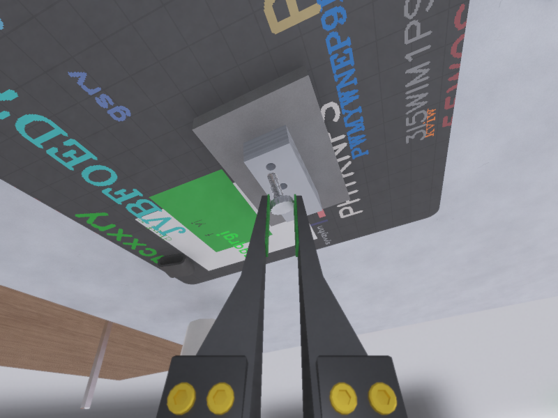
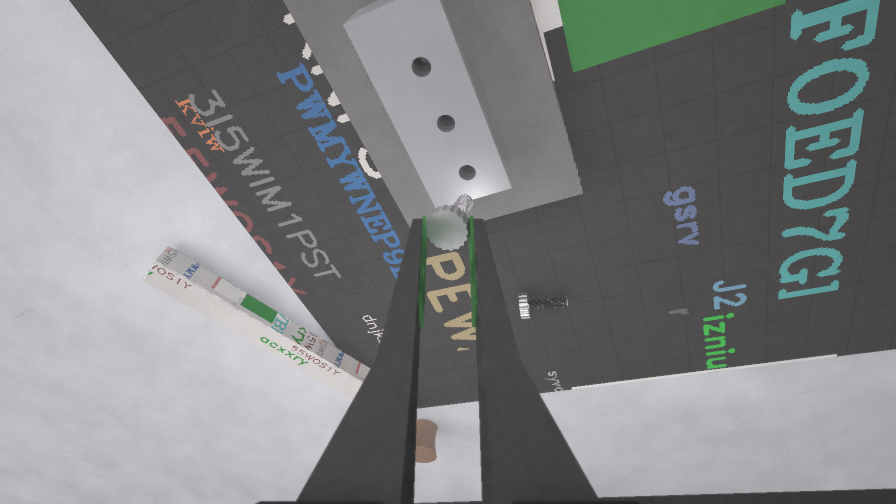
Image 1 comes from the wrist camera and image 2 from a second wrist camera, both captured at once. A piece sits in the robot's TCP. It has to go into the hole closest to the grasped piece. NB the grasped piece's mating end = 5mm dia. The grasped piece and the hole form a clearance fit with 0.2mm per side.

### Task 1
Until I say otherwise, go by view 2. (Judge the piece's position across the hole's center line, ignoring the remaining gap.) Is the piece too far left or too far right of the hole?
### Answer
right
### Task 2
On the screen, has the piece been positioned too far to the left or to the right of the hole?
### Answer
It has been positioned too far to the right.
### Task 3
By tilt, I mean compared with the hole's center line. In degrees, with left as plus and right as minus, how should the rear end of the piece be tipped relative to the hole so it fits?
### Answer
-11°
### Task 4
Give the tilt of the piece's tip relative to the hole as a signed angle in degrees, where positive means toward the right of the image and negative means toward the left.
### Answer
+11°
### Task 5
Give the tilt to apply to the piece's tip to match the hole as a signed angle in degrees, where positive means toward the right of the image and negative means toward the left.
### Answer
-11°
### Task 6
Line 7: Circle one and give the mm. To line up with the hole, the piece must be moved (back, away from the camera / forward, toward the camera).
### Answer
Forward, toward the camera, 3.7 mm
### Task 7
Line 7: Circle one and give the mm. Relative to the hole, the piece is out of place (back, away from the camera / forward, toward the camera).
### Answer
Back, away from the camera, 3.7 mm
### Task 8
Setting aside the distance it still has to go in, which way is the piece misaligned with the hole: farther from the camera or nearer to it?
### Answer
Farther
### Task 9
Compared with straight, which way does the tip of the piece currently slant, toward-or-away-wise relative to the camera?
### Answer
Away from the camera
